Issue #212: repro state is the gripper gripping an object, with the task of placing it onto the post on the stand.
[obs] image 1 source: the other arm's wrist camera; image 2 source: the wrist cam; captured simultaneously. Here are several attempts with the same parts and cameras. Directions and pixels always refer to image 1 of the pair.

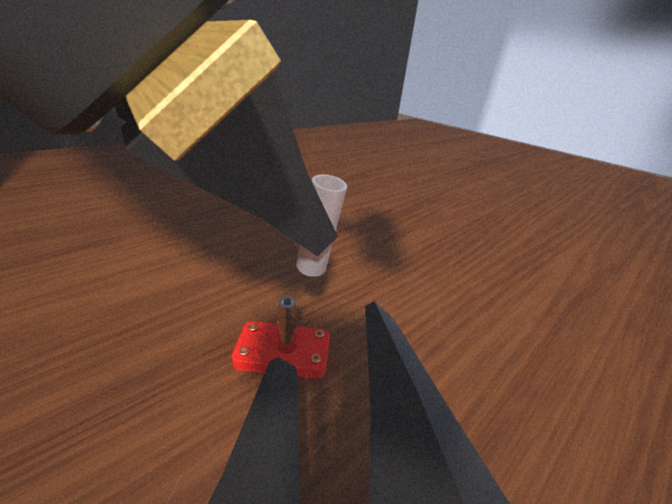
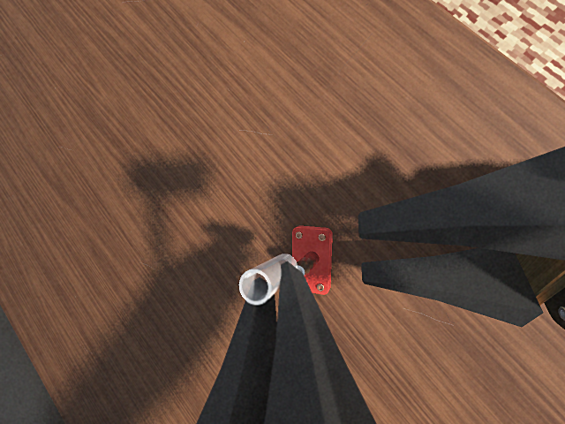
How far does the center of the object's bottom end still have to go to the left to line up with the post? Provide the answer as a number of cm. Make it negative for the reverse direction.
+1.0
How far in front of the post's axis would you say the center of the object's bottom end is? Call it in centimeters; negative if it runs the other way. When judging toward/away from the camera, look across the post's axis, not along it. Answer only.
+0.1
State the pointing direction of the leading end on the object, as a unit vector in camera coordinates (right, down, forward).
[-0.21, 0.77, 0.61]
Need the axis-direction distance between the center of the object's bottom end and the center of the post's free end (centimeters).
2.0 cm

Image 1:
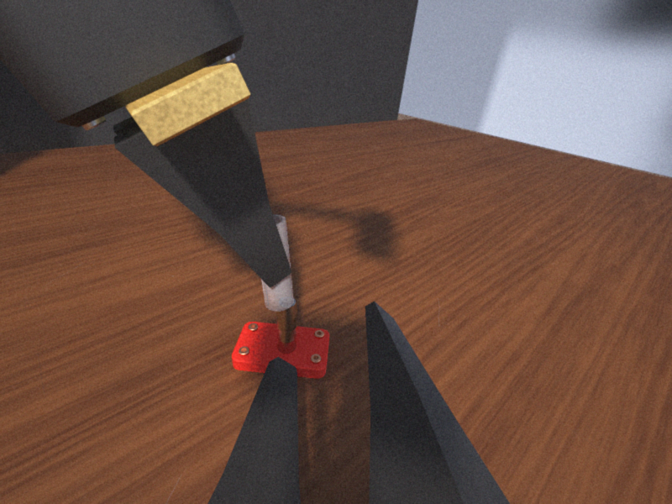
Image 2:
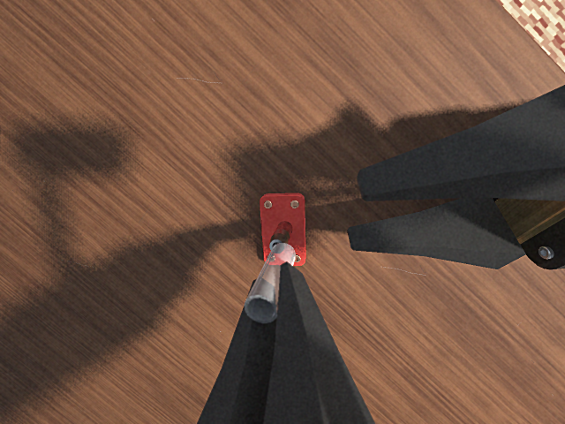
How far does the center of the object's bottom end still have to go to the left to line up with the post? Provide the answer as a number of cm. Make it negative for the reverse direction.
-0.3
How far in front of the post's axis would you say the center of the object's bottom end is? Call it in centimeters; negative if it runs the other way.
+0.3
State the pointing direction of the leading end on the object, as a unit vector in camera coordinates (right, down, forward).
[0.02, 0.88, 0.47]
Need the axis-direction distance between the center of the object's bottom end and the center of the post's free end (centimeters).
0.2 cm

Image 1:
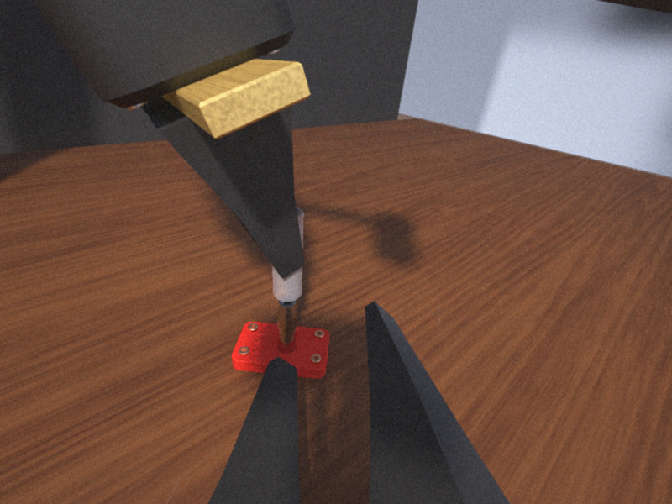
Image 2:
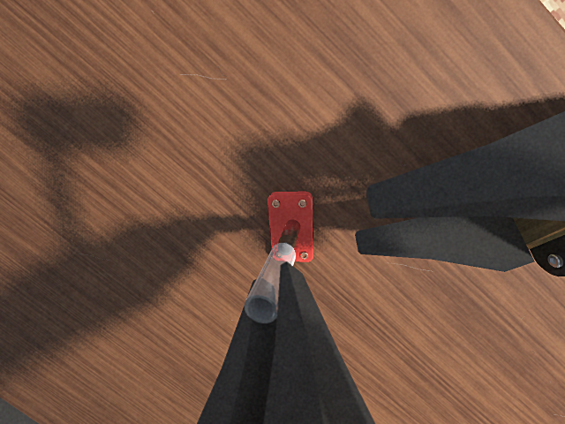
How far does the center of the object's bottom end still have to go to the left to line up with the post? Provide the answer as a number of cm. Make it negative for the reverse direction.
0.0
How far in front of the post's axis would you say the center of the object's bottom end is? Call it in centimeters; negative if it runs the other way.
0.0
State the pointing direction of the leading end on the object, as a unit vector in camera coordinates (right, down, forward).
[-0.07, 0.86, 0.50]
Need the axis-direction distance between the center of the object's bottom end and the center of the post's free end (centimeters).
0.5 cm
